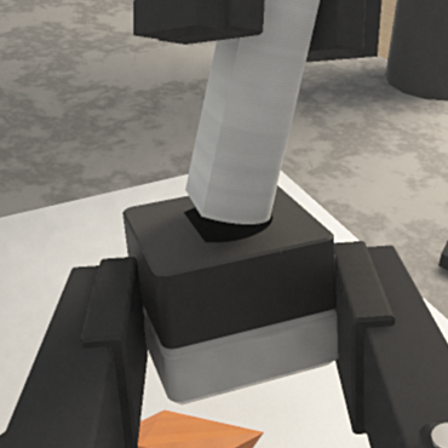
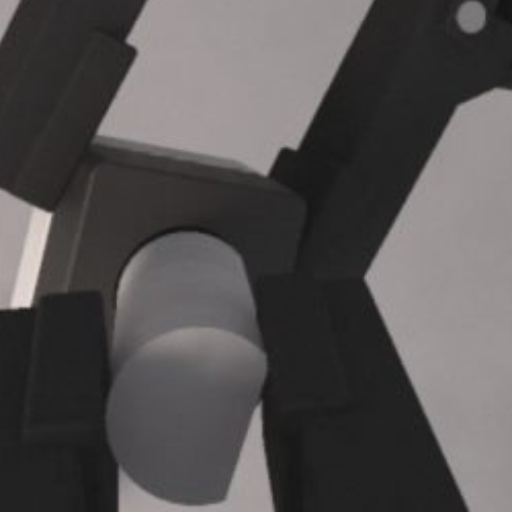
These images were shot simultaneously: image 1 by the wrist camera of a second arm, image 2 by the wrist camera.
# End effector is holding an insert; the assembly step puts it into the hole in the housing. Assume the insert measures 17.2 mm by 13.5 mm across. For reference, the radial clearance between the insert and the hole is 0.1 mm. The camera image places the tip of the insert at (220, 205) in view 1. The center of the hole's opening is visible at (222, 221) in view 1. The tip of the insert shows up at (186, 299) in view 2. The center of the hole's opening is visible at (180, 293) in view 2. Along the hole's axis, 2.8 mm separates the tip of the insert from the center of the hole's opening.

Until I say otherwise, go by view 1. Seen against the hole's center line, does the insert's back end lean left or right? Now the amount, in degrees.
17° right
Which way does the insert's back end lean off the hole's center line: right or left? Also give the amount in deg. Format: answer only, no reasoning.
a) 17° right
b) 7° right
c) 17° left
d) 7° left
a
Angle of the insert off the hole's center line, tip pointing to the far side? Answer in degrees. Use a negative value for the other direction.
-6
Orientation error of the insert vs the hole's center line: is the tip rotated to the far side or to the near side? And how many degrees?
6° to the near side
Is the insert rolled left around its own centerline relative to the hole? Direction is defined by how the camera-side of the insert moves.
Yes
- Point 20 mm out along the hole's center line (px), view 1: (212, 108)
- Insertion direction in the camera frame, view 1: [0.07, 0.96, 0.27]
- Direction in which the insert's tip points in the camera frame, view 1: [-0.21, 0.97, 0.15]
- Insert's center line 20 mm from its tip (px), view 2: (191, 347)
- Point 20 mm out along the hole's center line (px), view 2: (236, 345)
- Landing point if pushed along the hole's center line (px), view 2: (179, 293)
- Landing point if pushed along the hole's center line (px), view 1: (222, 220)
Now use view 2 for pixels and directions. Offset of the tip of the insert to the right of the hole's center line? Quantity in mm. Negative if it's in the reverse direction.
0.0
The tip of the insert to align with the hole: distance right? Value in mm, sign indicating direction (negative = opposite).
0.0
